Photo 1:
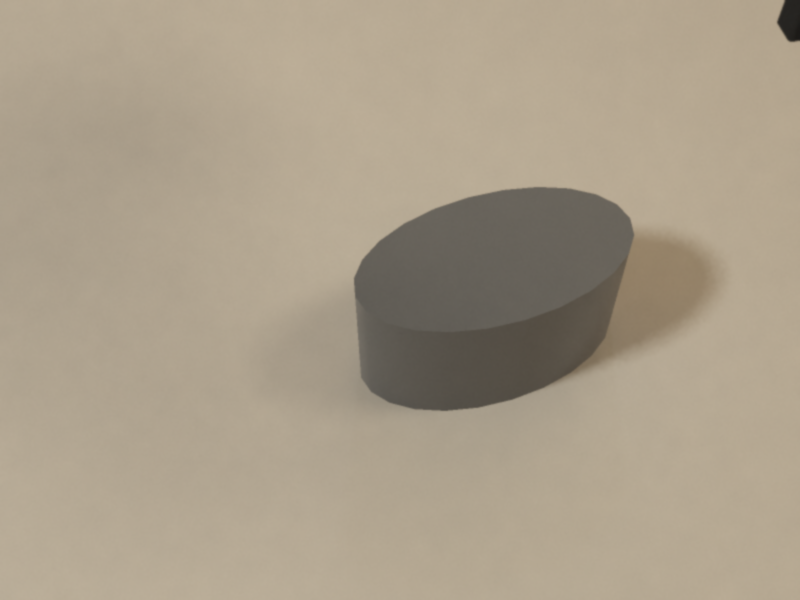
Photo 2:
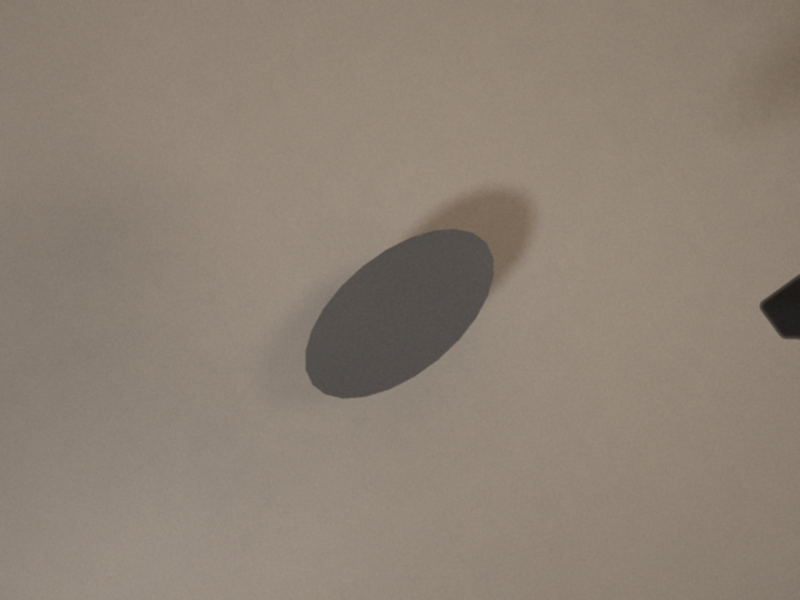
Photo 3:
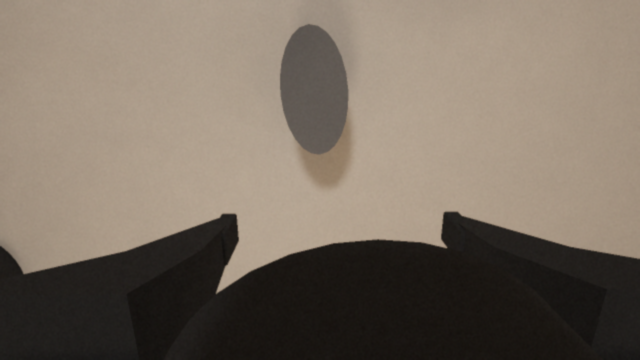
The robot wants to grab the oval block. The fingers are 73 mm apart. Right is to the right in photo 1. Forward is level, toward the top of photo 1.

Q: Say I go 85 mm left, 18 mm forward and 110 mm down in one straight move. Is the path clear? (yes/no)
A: no
